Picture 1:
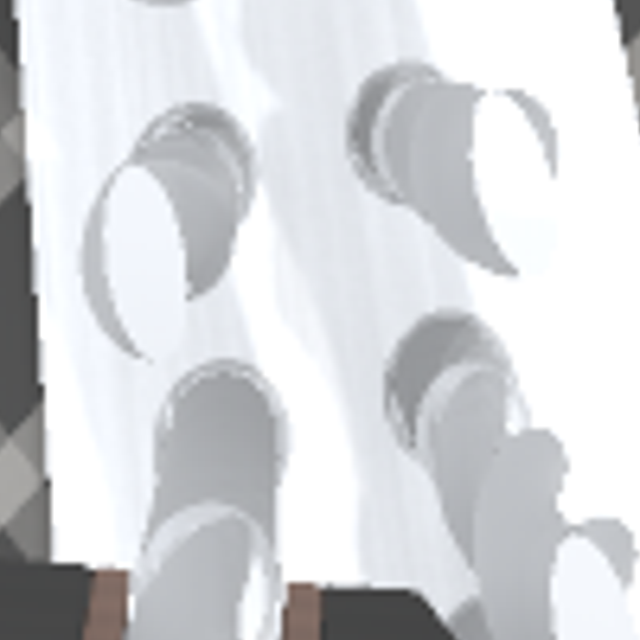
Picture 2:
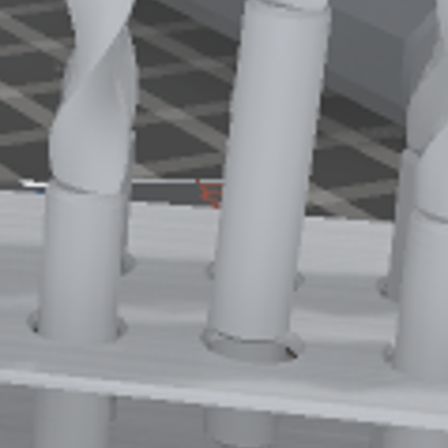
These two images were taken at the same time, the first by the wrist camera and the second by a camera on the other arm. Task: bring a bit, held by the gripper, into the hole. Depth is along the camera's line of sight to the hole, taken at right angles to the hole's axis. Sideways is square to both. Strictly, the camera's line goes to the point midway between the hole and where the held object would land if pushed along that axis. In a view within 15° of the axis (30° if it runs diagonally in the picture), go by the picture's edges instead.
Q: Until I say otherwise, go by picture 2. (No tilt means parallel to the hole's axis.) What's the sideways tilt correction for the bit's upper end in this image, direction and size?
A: Left, 2°
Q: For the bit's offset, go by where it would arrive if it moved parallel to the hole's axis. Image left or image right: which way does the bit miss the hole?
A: Image left
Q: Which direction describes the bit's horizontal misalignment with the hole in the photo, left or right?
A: Left
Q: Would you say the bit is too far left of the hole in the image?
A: Yes
